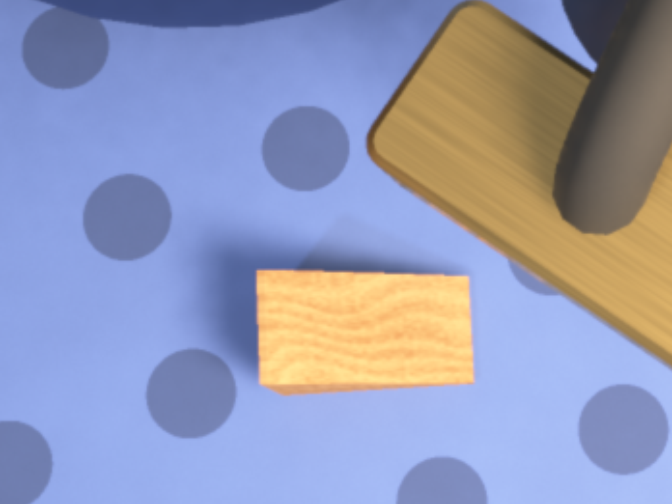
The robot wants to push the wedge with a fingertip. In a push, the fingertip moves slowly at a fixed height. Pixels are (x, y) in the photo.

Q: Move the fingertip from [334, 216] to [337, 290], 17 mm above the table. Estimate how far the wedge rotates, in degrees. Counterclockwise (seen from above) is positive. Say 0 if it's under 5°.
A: 0
